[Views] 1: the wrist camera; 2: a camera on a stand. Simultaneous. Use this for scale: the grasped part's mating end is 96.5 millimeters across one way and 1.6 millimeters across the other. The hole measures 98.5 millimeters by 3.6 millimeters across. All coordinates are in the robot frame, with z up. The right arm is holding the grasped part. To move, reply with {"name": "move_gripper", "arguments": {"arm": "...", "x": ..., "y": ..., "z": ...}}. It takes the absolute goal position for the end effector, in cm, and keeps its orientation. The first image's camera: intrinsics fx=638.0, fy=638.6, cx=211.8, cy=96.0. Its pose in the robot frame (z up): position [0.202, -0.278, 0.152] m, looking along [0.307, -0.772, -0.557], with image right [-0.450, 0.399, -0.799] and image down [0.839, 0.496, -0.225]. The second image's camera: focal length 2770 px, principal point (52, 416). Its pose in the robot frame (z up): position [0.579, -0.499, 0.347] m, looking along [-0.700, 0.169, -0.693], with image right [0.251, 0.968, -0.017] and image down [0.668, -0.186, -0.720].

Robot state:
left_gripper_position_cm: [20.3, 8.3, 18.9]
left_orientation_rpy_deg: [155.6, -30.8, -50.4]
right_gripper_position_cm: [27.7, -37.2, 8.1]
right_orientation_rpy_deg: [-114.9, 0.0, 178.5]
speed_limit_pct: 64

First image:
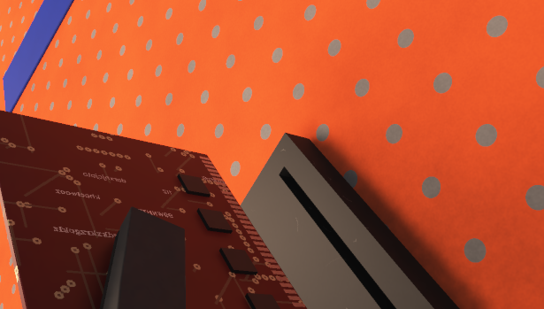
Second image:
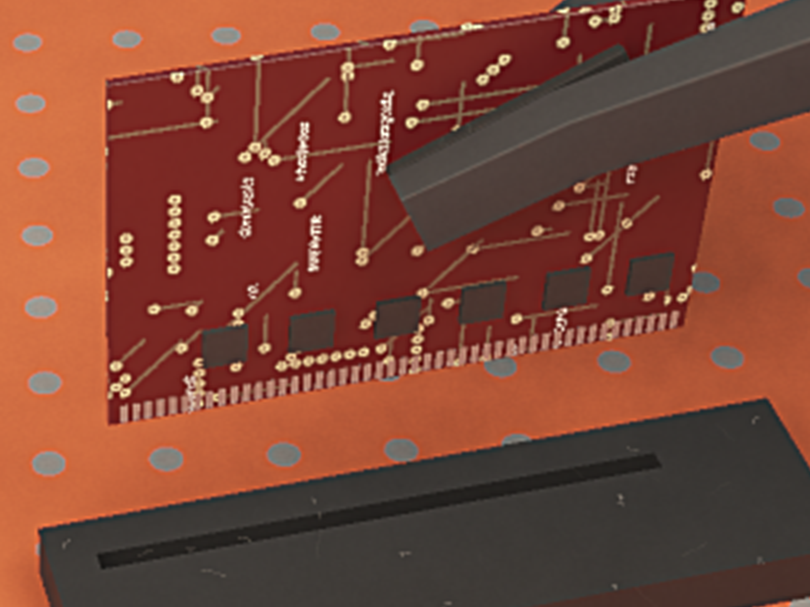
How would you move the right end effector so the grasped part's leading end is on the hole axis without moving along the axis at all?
{"name": "move_gripper", "arguments": {"arm": "right", "x": 27.7, "y": -37.3, "z": 8.1}}

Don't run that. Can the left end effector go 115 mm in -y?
{"name": "move_gripper", "arguments": {"arm": "left", "x": 20.3, "y": -3.2, "z": 18.9}}
